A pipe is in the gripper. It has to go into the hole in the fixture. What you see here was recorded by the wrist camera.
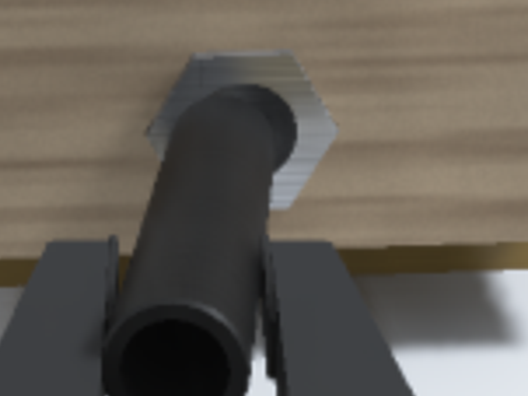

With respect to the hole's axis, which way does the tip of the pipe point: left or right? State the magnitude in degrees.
7 degrees right
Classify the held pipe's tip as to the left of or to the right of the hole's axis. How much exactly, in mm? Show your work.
Tip at (222, 147), hole at (242, 134)
Gap along the axis ≈ 1.7 mm
Pushed straight in, it lands at (221, 142)
Its miss has a component of 22.6 px left
Scale that way ≈ 7.08 px/mm
Offset = 22.6 / 7.08 = 3.2 mm
=> 3.2 mm left
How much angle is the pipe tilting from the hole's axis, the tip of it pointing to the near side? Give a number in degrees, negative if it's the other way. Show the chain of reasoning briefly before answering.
Tip at (222, 147)
50 mm back along its center line: (195, 274)
If it were straight, that would be at (261, 327)
The difference has a component of 62.0 px to the near side
At about 7.66 px/mm, that's 62.0 / 7.66 = 8.1 mm
Its back end leans asin(8.1 / 50) = 9° that way, so its tip points to the far side
=> -9
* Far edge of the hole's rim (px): (253, 182)
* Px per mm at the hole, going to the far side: 6.4
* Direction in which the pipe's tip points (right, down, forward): [0.09, -0.29, 0.95]
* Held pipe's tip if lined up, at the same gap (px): (243, 139)
